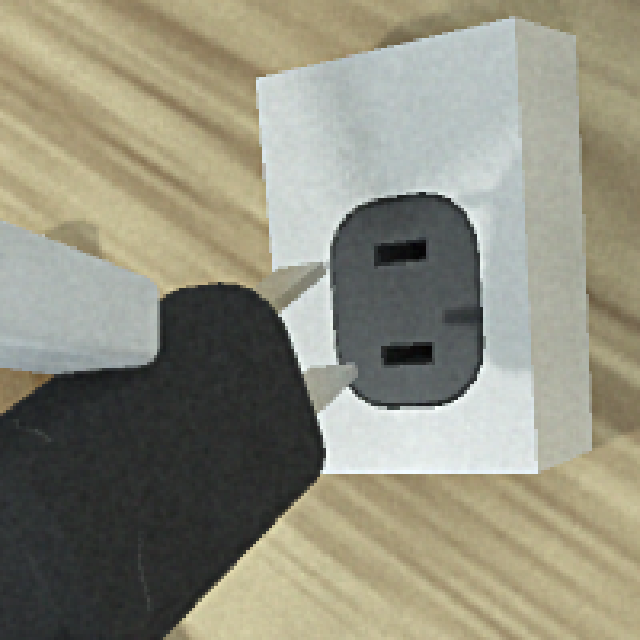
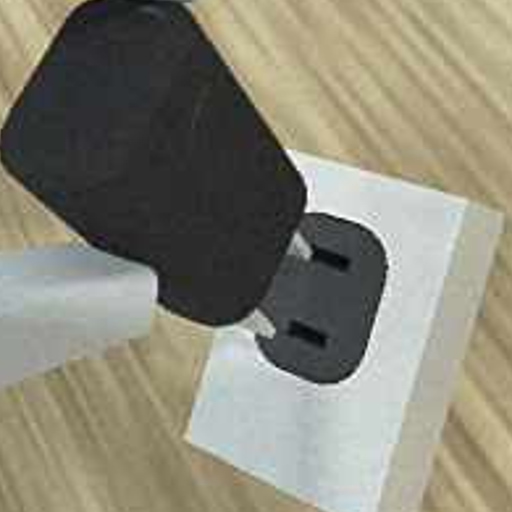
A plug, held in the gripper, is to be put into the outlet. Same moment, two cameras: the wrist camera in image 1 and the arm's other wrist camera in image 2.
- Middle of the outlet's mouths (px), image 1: (403, 303)
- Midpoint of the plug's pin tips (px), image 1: (320, 320)
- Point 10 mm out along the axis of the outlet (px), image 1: (363, 308)
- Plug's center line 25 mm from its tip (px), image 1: (202, 423)
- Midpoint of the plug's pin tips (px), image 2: (275, 289)
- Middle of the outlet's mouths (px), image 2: (318, 296)
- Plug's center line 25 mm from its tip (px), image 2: (207, 212)
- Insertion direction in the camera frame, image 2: [0.53, 0.18, 0.83]
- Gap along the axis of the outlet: 17 mm
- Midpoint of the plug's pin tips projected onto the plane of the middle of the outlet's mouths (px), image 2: (328, 295)
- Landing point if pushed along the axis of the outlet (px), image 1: (392, 311)

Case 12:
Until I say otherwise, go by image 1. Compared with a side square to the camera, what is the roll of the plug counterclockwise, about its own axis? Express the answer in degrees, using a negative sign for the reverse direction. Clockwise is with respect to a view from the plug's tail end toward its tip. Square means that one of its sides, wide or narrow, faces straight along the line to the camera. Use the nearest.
-28

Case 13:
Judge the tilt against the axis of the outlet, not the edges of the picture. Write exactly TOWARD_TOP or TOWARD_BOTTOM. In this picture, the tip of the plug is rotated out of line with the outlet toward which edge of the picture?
TOWARD_TOP

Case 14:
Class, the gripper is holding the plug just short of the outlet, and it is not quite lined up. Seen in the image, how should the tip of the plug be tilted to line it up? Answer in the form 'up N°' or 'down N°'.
down 21°

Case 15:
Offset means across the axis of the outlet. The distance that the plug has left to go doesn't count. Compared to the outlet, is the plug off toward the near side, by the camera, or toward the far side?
Toward the far side, 2 mm.

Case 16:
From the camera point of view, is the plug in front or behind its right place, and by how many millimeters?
Behind, 2 mm

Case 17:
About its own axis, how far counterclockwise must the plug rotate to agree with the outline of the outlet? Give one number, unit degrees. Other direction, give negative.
-2

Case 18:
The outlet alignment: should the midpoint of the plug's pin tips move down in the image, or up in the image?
Up

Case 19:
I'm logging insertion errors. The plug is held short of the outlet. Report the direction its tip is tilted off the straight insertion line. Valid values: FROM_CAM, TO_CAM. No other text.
TO_CAM

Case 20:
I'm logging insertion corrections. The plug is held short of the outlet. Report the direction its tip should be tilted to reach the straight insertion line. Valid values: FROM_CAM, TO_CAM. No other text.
FROM_CAM

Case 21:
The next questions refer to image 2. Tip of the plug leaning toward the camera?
No

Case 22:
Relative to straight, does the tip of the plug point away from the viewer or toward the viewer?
away
